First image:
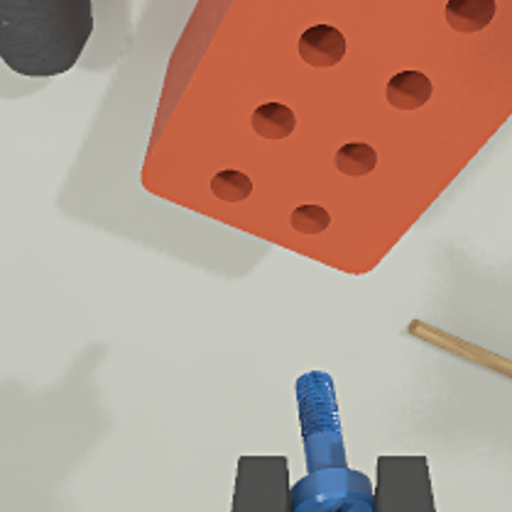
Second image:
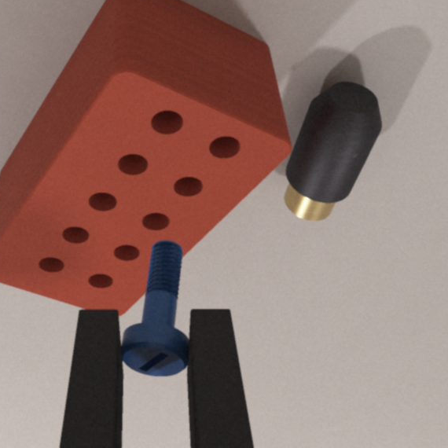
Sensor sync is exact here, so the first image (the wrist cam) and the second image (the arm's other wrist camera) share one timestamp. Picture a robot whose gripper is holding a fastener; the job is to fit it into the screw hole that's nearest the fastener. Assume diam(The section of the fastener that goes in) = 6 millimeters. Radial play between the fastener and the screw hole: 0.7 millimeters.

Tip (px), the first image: (313, 382)
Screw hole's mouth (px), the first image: (309, 219)
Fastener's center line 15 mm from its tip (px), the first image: (327, 466)
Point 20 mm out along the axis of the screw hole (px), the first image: (309, 299)
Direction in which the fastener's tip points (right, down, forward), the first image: [-0.11, -0.68, 0.73]
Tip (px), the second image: (167, 248)
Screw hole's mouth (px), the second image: (167, 122)
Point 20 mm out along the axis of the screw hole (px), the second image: (169, 187)
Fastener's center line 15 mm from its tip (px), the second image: (158, 319)
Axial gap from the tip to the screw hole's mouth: 36.4 mm
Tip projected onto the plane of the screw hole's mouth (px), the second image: (163, 119)
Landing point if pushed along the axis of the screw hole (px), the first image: (314, 222)
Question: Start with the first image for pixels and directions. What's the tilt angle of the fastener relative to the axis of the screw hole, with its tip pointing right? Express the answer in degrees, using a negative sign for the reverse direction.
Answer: -7.3
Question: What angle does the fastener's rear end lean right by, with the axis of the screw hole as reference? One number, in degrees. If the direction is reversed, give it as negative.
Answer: 7.3
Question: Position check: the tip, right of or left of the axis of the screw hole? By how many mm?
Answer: 0.9 mm right
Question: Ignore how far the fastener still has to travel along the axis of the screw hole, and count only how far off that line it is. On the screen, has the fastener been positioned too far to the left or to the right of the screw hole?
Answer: It has been positioned too far to the right.
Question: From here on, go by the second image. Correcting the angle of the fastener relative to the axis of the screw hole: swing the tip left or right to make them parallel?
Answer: Left
